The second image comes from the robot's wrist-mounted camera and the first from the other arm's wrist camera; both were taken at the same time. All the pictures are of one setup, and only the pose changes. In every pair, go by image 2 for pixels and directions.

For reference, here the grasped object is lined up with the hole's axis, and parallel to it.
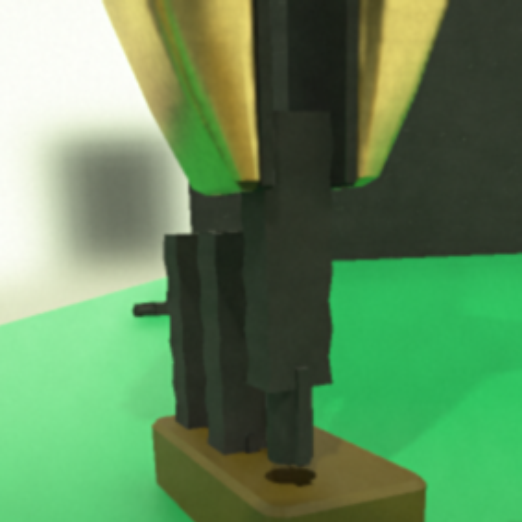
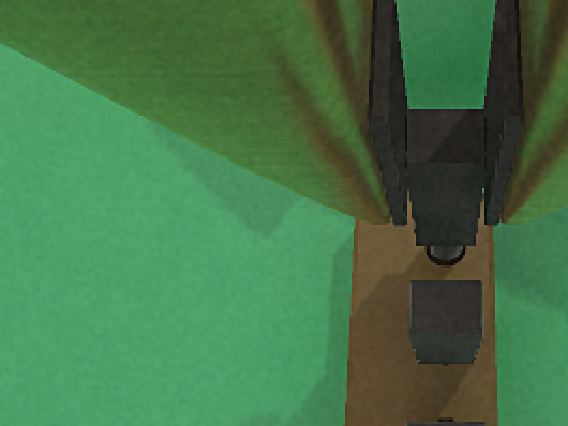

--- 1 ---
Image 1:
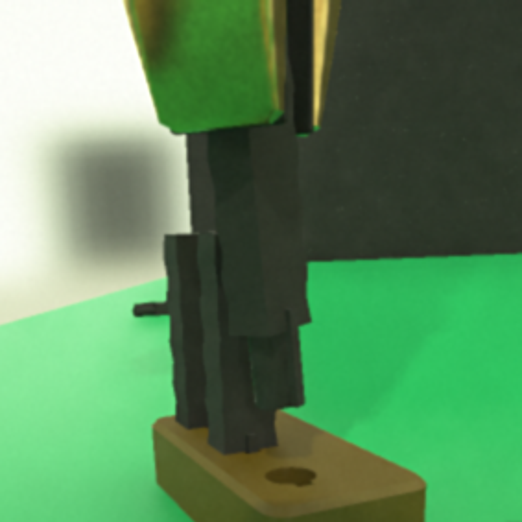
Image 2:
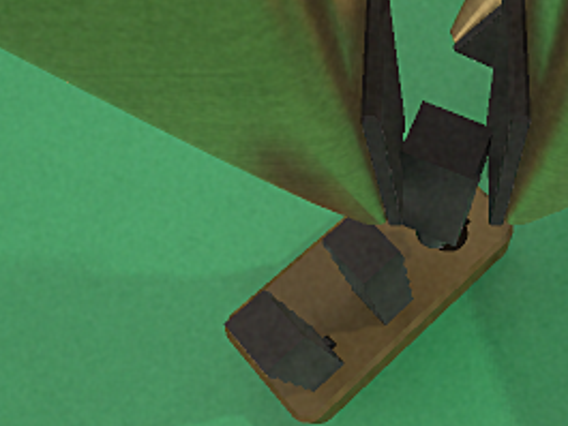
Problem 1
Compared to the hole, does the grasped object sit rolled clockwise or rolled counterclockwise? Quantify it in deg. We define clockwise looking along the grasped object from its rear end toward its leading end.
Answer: Counterclockwise, 25 degrees
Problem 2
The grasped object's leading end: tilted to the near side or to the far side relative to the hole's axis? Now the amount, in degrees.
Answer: Far side, 3 degrees
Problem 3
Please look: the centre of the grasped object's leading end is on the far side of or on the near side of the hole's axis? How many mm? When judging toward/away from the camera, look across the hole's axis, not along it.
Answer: Near side, 2.6 mm
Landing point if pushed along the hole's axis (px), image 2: [434, 245]
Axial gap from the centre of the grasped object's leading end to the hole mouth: 10.6 mm
